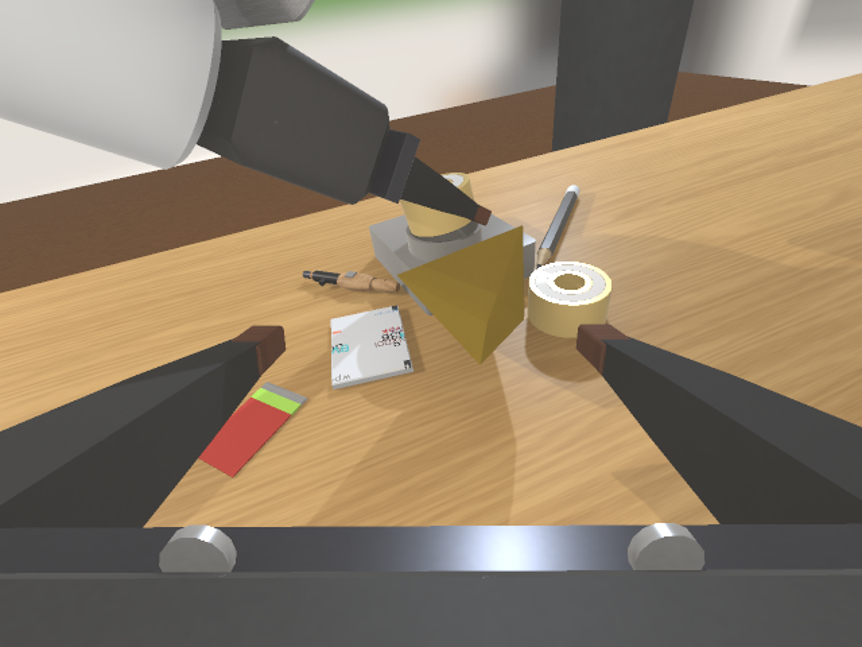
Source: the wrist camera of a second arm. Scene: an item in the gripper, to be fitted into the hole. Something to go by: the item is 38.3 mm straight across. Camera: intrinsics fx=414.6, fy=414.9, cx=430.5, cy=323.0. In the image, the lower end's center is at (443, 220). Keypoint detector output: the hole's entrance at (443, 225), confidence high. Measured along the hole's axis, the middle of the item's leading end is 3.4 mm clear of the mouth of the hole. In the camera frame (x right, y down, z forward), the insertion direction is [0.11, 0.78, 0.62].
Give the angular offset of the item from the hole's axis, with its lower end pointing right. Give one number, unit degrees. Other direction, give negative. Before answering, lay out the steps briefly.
Lower end at (443, 220)
10 mm back along its center line: (438, 202)
If it were straight, that would be at (441, 202)
The difference has a component of 3.1 px left
At about 1.86 px/mm, that's 3.1 / 1.86 = 1.7 mm
Its top leans asin(1.7 / 10) = 10° that way, so its lower end points right
Final answer: 10

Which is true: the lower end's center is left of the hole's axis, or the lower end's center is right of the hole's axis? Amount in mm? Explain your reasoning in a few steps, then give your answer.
Lower end at (443, 220), hole at (443, 225)
Gap along the axis ≈ 3.4 mm
Pushed straight in, it lands at (443, 225)
Its miss has a component of 0.0 px right
Scale that way ≈ 1.8 px/mm
Offset = 0.0 / 1.8 = 0.0 mm
Final answer: 0.0 mm
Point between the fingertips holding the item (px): (451, 205)
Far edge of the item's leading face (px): (442, 207)
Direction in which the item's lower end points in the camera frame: [0.28, 0.78, 0.56]
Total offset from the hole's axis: 0.0 mm
